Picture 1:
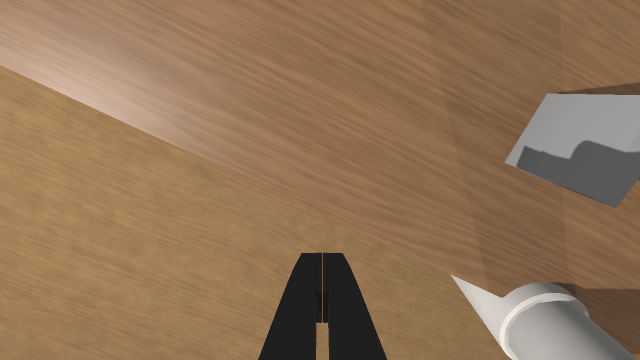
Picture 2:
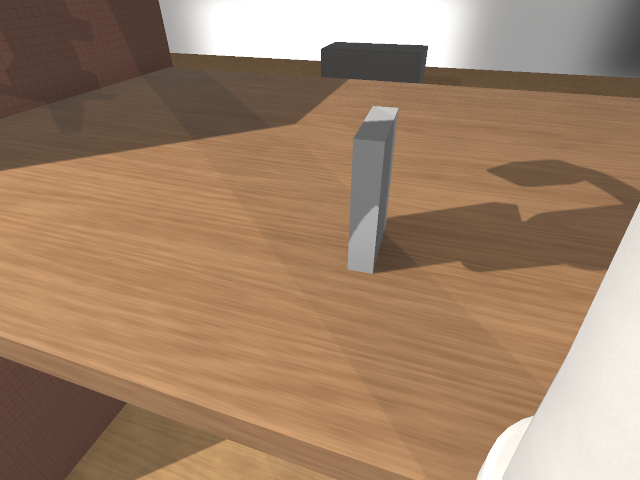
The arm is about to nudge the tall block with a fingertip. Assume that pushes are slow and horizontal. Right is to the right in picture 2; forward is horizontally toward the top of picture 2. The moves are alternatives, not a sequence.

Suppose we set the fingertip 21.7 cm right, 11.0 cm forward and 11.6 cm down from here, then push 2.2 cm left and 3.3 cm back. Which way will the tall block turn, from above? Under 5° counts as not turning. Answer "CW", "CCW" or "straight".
straight

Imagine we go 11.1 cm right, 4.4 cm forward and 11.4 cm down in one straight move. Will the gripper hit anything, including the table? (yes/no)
no
